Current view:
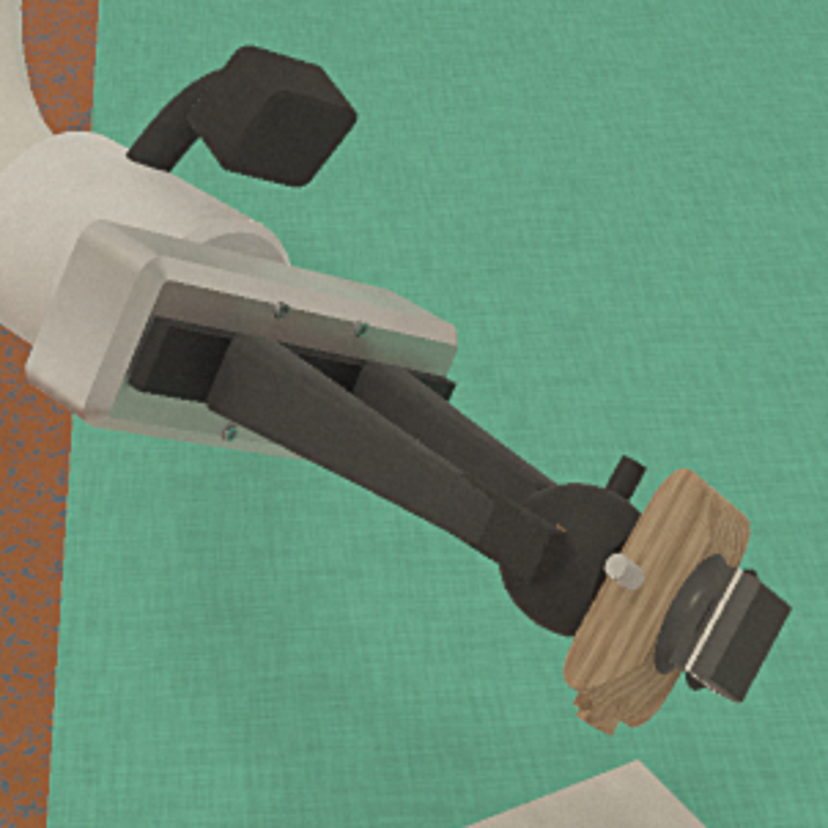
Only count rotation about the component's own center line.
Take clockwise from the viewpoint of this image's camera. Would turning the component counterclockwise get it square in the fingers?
Yes

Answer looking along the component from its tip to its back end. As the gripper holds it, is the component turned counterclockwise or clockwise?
Clockwise

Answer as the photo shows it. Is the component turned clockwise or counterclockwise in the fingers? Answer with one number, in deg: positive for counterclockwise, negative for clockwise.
-17
